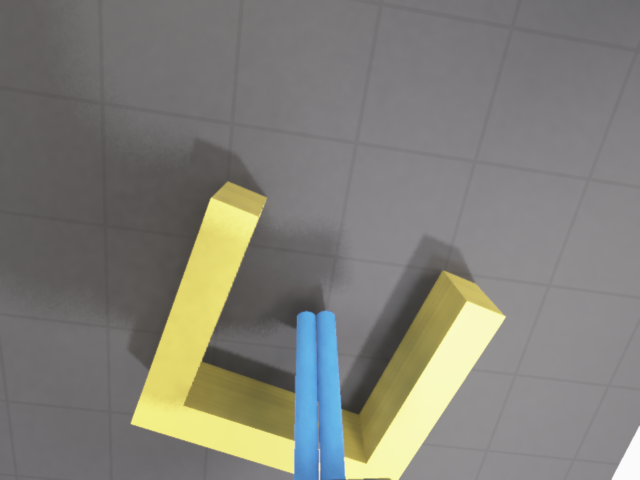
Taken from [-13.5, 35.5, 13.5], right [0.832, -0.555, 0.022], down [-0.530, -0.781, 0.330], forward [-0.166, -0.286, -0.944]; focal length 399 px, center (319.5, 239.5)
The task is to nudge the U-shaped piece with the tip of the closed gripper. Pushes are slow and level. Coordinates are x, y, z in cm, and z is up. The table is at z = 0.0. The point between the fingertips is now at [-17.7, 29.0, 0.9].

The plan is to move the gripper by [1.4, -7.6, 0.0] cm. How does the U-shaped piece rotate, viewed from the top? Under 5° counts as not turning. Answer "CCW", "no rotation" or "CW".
CW

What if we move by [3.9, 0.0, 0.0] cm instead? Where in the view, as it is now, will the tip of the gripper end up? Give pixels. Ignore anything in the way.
[410, 270]

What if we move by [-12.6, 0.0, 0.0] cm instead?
[63, 476]

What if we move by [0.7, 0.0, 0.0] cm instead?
[331, 317]
